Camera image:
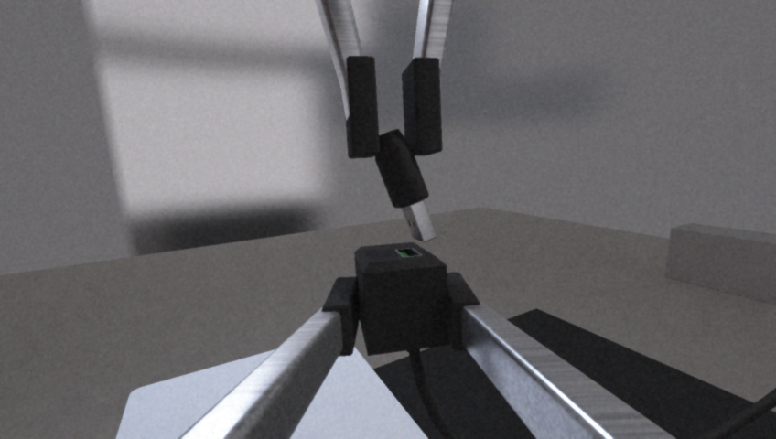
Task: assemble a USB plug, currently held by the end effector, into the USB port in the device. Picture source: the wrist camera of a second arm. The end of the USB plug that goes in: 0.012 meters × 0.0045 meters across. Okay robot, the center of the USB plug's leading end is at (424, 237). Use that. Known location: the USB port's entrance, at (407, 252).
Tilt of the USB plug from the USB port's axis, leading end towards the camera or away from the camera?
away

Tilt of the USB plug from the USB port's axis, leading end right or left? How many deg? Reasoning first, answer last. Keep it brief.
Leading end at (424, 237)
30 mm back along its center line: (390, 147)
If it were straight, that would be at (420, 140)
The difference has a component of 30.3 px left
At about 3.29 px/mm, that's 30.3 / 3.29 = 9.2 mm
Its rear end leans asin(9.2 / 30) = 18° that way, so its leading end points right
Final answer: 18° right

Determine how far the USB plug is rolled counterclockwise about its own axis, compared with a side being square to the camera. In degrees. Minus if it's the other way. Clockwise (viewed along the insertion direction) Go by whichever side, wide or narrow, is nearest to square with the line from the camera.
14

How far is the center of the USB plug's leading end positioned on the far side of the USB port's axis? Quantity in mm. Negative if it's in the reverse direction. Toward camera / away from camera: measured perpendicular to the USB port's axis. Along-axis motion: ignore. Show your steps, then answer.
Leading end at (424, 237), USB port at (407, 252)
Gap along the axis ≈ 4.3 mm
Pushed straight in, it lands at (425, 251)
Its miss has a component of 0.3 px away from the camera
Scale that way ≈ 0.61 px/mm
Offset = 0.3 / 0.61 = 0.5 mm
Final answer: 0.5

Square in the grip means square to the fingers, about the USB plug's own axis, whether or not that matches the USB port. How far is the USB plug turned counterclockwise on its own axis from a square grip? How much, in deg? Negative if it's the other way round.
0

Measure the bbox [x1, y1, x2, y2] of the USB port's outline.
[396, 248, 420, 256]

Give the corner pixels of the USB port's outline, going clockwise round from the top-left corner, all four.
(396, 249), (410, 248), (420, 255), (404, 256)

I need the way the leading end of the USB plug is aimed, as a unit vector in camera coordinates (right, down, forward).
[0.36, 0.92, 0.12]

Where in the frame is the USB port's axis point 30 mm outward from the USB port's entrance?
(403, 156)

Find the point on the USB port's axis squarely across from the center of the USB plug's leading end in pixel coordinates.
(407, 238)
